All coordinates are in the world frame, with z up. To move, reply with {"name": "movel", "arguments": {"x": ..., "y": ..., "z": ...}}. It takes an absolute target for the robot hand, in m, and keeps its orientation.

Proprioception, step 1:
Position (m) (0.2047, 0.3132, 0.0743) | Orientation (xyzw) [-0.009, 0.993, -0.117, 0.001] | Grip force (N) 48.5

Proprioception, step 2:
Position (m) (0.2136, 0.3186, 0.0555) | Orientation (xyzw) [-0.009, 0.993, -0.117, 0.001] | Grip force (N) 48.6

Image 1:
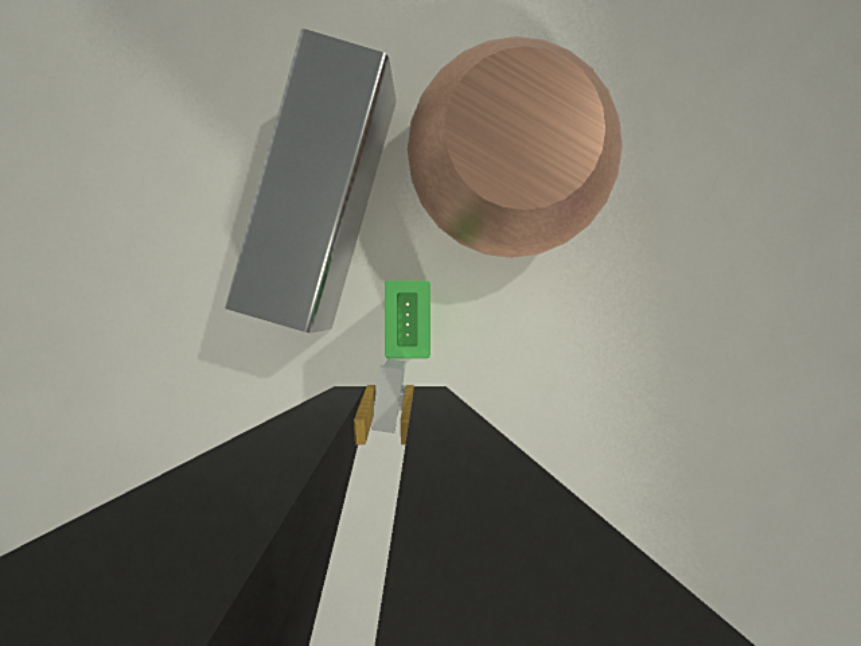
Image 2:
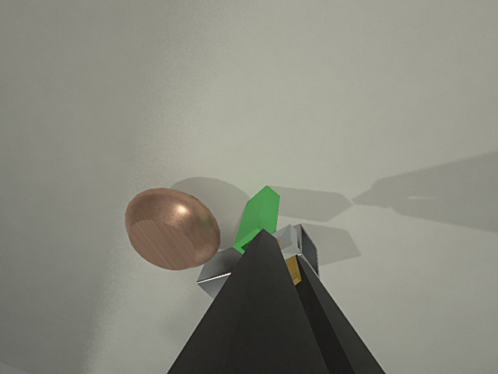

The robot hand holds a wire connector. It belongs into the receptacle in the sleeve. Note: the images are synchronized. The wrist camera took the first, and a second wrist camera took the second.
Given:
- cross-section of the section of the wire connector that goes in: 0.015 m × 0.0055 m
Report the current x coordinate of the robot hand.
0.2136 m
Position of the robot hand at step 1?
(0.2047, 0.3132, 0.0743)
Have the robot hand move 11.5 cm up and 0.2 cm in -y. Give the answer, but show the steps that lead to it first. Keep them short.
Now at (0.2136, 0.3186, 0.0555)
Move by (0.0000, -0.0020, 0.1150)
x: 0.2136 + 0.0000 = 0.2136
y: 0.3186 - 0.0020 = 0.3166
z: 0.0555 + 0.1150 = 0.1705
Answer: {"name": "movel", "arguments": {"x": 0.2136, "y": 0.3166, "z": 0.1705}}
